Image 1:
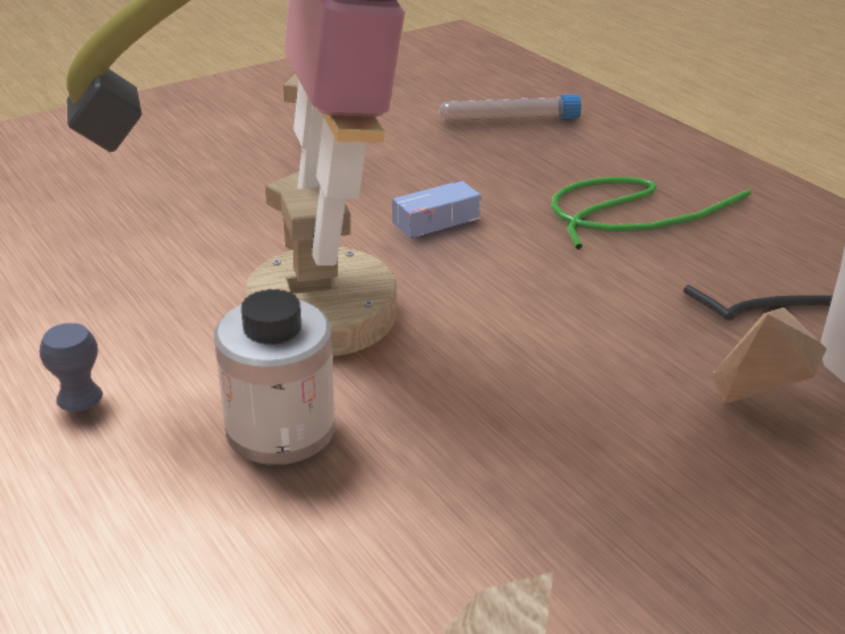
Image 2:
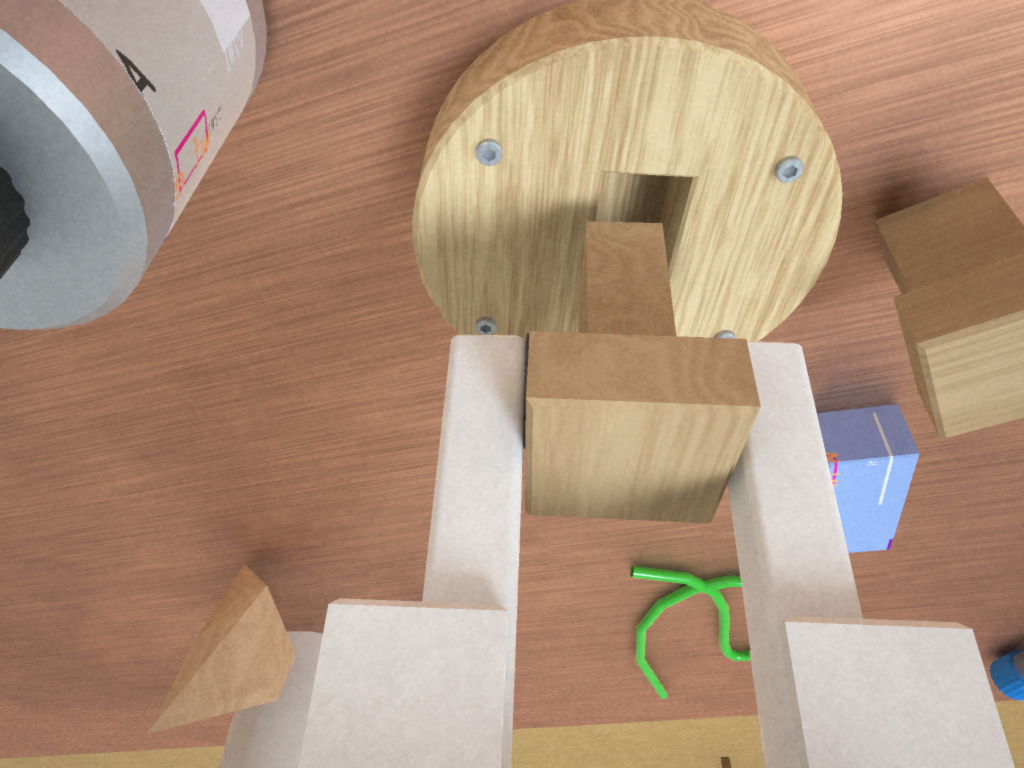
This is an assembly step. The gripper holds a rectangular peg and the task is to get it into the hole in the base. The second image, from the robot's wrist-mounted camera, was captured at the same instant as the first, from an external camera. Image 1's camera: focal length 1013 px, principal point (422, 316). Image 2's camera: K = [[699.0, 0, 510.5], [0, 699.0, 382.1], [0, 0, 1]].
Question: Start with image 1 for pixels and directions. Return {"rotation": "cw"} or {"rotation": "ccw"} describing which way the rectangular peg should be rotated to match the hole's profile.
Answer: {"rotation": "cw"}
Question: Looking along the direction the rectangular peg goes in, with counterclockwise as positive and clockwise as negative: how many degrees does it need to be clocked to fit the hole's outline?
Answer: -3°
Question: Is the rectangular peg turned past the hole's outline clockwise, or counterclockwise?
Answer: counterclockwise
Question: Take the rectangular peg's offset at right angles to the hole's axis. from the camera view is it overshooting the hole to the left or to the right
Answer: to the right
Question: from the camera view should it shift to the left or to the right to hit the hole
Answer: to the left
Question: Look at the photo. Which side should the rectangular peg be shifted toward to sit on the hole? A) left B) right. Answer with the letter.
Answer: A
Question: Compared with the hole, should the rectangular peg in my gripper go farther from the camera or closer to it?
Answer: It should go farther from the camera.
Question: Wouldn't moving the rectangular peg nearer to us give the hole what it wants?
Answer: No
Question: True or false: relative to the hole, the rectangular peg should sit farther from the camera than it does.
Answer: True
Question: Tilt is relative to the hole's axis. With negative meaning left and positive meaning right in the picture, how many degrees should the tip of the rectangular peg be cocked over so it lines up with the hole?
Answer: 2°
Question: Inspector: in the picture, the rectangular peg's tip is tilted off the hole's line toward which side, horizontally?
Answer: Left
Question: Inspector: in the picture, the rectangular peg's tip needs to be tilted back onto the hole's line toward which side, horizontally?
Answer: Right
